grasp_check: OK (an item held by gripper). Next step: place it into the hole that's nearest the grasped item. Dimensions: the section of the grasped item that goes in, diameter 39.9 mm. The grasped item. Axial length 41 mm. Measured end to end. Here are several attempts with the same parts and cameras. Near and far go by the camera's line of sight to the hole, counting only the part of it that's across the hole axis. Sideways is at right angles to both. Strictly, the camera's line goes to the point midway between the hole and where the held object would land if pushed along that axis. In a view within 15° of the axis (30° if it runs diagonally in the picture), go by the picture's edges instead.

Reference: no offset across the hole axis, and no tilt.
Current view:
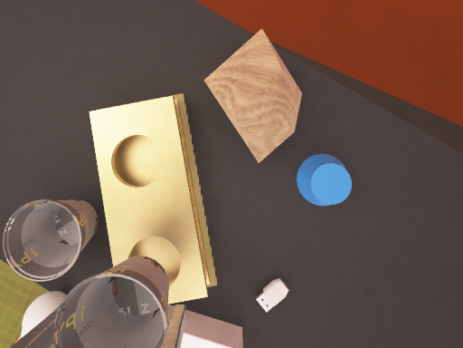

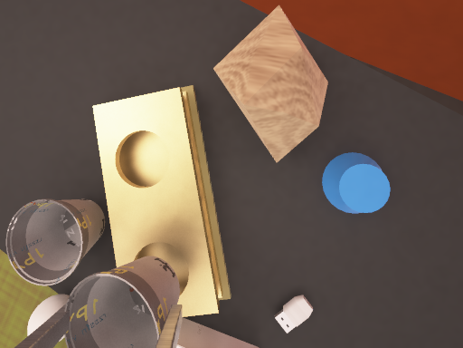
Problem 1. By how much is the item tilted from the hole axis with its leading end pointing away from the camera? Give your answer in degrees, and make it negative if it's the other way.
-6
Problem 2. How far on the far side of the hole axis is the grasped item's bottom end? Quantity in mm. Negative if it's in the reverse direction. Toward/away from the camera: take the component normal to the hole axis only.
2.2
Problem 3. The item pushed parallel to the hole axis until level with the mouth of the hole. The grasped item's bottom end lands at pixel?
(160, 276)
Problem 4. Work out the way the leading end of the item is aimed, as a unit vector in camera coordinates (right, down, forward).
[0.27, 0.04, 0.96]

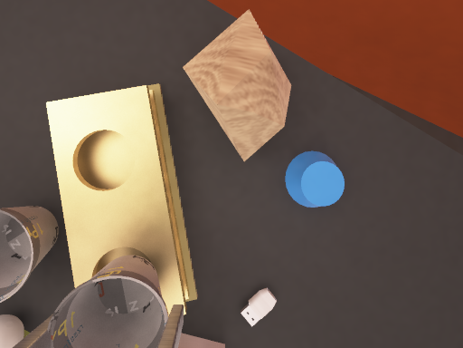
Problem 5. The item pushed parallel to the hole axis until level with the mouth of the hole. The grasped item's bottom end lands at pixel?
(129, 282)
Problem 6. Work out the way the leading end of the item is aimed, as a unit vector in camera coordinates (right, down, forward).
[-0.17, 0.01, 0.98]

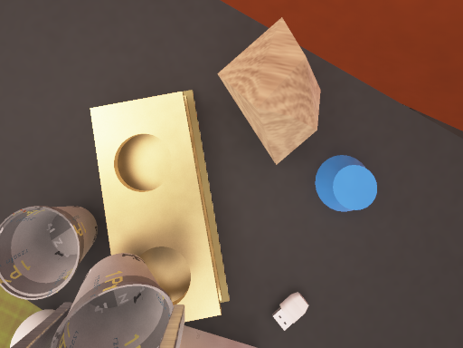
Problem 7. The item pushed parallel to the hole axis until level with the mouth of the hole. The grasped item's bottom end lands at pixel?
(123, 271)
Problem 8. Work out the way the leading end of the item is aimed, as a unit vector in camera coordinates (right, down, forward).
[-0.43, -0.16, 0.89]

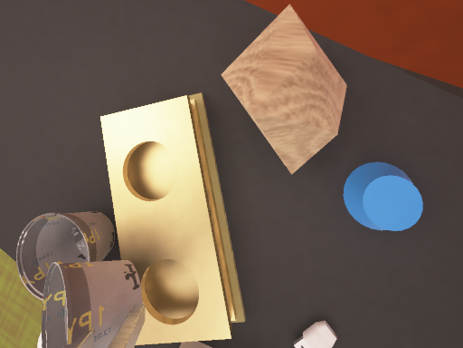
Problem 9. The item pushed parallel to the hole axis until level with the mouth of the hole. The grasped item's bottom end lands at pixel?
(138, 282)
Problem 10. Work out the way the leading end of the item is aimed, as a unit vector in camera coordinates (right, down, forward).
[0.70, 0.09, 0.71]

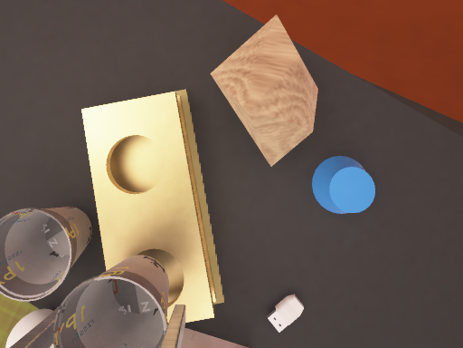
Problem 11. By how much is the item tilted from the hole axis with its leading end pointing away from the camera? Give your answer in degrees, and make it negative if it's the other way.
-2
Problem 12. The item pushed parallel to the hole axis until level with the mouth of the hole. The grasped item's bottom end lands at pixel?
(144, 278)
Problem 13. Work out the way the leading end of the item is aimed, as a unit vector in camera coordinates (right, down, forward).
[0.02, 0.02, 1.00]

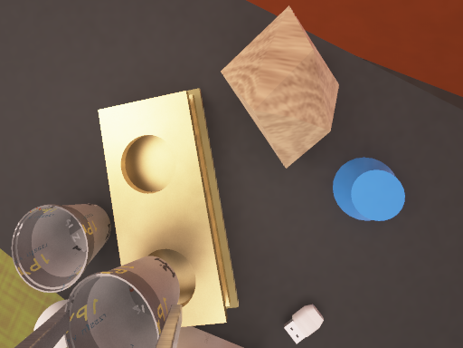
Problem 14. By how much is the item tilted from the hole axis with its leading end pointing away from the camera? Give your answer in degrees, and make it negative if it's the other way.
-5
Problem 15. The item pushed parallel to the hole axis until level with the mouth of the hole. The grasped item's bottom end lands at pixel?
(158, 278)
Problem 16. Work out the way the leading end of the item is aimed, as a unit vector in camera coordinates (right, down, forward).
[0.27, 0.04, 0.96]

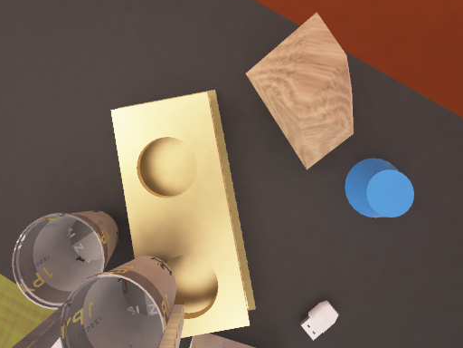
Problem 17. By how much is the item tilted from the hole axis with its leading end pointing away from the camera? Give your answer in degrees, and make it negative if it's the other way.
-3
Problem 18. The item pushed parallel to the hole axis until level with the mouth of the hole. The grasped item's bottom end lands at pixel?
(149, 283)
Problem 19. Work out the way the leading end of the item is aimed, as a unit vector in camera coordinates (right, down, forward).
[0.15, 0.05, 0.99]
